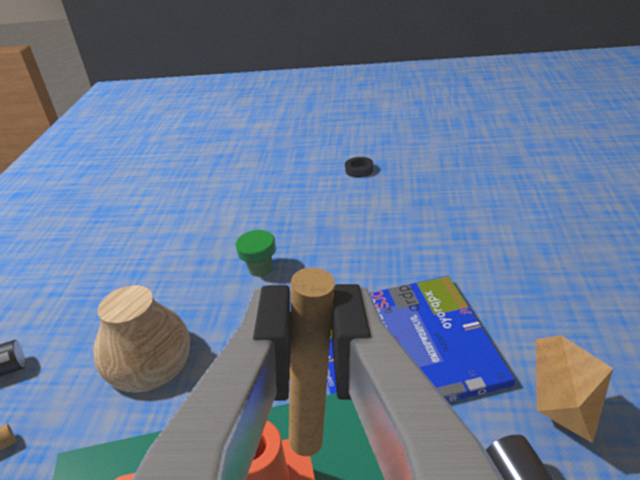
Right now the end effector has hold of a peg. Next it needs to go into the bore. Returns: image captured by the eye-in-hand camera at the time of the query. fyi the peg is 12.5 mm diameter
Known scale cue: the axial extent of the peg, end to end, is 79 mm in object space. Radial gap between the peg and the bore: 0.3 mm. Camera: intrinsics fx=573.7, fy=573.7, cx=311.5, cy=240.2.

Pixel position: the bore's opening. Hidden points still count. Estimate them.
(249, 444)
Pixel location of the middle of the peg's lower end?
(305, 441)
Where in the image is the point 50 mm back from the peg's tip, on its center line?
(309, 350)
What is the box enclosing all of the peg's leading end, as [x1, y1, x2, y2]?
[289, 426, 322, 456]
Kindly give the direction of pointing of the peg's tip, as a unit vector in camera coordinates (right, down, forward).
[-0.03, 0.79, 0.61]
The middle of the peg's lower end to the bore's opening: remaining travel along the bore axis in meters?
0.0026 m
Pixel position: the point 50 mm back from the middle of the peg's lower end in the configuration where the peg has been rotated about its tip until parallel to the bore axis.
(288, 348)
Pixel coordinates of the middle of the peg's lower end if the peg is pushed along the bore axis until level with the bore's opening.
(306, 445)
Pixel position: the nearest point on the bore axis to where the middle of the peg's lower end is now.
(248, 440)
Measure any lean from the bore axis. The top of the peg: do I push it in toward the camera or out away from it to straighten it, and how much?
Out away from the camera, 3 degrees
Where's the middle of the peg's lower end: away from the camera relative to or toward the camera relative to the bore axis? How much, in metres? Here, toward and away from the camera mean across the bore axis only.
Toward, 0.0072 m
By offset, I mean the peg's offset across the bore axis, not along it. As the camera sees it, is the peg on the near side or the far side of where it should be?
the near side
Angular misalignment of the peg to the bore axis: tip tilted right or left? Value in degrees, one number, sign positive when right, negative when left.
-7
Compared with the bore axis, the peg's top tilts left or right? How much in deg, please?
Right, 7°
